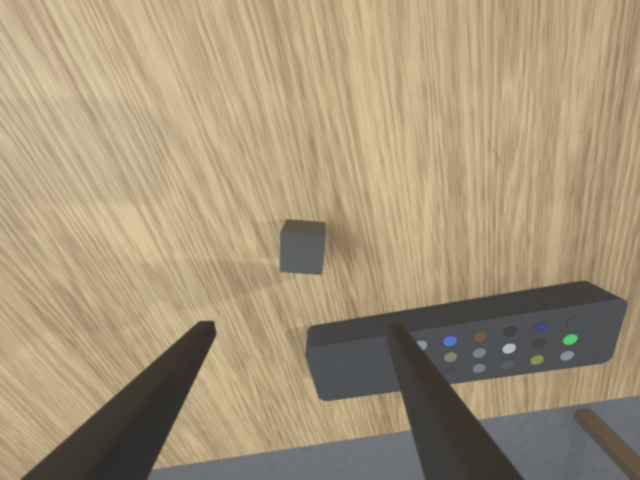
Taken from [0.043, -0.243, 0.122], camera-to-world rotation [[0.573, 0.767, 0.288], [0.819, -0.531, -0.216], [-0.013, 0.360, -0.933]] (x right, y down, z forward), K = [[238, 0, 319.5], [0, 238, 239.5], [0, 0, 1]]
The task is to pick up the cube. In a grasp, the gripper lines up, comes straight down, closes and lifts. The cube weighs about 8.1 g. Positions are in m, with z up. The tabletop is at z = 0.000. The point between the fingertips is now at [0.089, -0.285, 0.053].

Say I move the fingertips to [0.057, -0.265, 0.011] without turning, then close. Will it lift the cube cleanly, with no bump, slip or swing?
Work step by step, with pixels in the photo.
Open fingertips: [238, 201] and [368, 202]
Their height above the table: 0.011 m
Way in: clear.
Between the pads: nothing. They close 0.007 m to the side of it.
Answer: No.

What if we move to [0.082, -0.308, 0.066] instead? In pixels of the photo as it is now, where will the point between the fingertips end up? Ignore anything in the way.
[227, 374]

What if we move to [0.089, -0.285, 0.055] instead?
[300, 331]

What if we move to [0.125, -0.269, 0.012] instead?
[369, 307]
